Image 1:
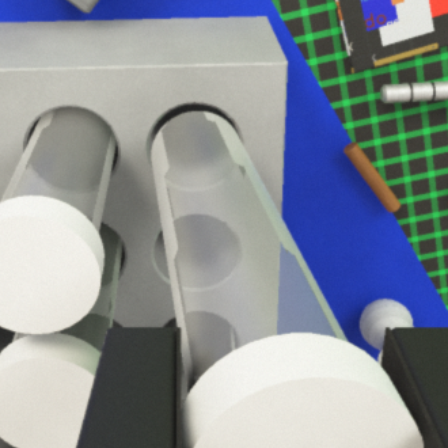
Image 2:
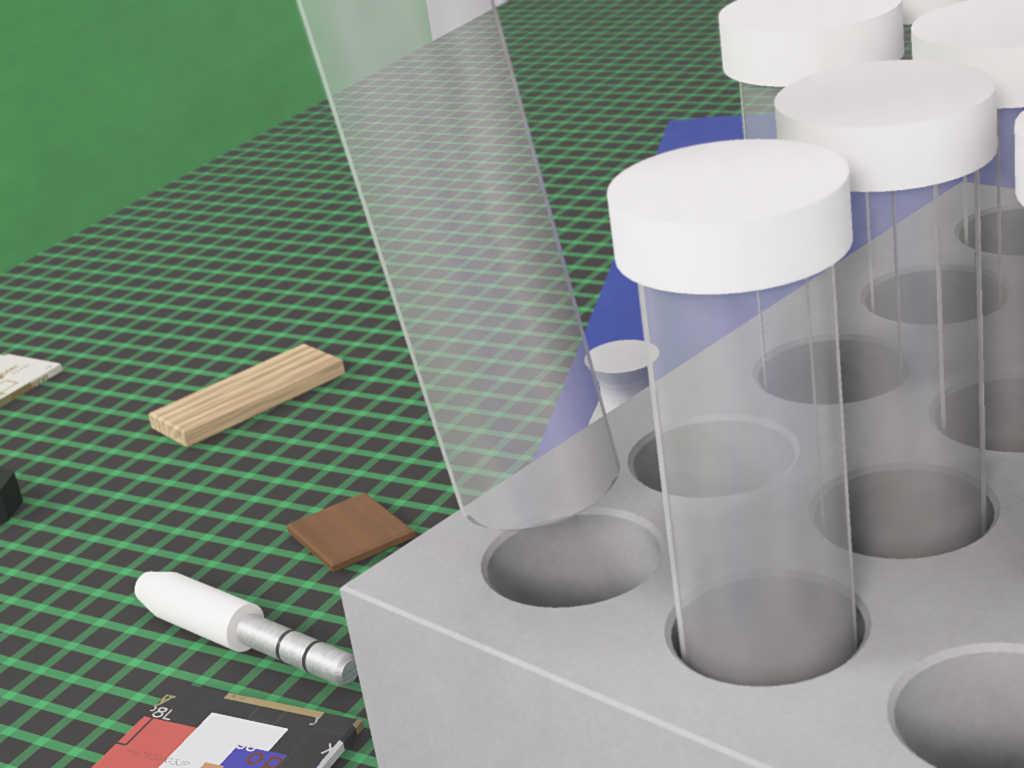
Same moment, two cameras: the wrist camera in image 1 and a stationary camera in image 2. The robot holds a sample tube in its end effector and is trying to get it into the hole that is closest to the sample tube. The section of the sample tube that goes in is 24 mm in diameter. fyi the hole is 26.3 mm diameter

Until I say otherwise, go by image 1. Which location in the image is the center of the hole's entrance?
[194, 148]

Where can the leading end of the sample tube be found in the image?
[196, 153]

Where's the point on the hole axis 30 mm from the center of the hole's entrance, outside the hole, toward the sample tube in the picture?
[197, 196]

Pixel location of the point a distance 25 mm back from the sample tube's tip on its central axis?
[207, 188]

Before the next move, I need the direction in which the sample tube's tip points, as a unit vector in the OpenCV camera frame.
[-0.09, -0.34, 0.94]

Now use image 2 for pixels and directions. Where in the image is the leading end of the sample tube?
[540, 489]

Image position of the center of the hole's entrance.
[572, 554]

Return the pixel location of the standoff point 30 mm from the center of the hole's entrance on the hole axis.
[546, 375]

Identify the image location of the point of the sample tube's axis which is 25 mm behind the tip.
[495, 336]

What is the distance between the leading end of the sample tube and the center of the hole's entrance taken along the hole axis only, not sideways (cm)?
1.36

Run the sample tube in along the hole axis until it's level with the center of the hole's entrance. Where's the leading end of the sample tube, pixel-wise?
[553, 568]

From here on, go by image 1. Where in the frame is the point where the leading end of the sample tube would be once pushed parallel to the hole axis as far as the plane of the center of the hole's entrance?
[194, 133]

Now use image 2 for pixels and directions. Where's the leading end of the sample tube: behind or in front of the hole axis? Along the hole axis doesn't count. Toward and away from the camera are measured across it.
In front

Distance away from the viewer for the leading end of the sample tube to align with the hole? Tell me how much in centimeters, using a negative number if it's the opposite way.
0.30

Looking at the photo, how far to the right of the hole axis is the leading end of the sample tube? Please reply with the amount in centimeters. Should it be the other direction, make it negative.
-0.32

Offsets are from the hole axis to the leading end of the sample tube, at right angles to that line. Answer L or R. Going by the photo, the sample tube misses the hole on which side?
L

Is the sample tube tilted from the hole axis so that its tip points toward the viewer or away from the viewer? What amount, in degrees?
0.5 degrees toward
